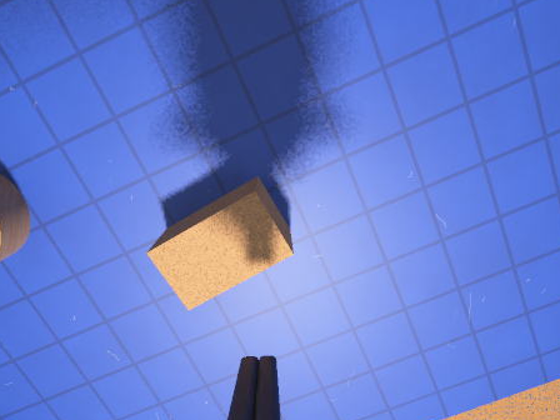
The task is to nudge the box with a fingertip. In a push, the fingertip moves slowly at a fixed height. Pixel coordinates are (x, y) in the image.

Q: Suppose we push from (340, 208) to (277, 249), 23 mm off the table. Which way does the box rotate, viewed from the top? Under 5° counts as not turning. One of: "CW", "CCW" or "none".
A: CW
